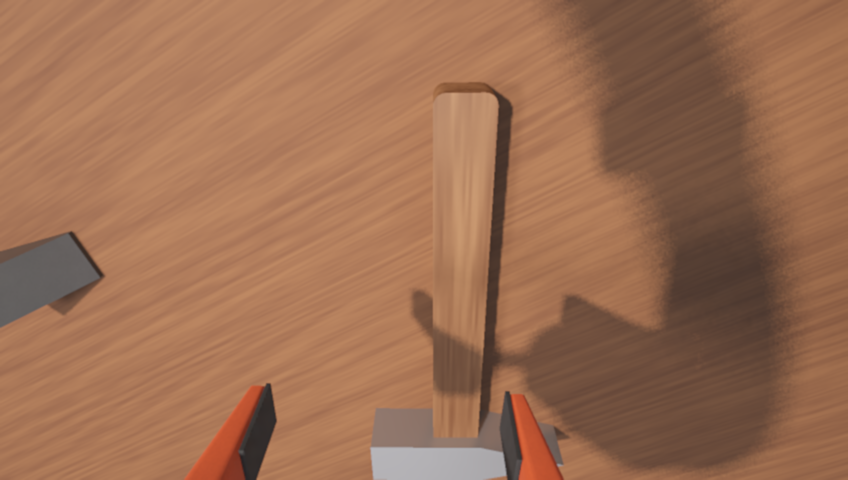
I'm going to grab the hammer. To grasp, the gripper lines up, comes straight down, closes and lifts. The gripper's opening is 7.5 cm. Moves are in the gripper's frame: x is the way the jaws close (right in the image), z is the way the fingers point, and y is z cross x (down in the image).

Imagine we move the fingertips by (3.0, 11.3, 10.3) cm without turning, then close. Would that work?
Yes.

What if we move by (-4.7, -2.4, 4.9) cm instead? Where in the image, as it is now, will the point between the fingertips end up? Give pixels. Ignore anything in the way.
(278, 262)

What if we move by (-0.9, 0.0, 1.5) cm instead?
(366, 371)
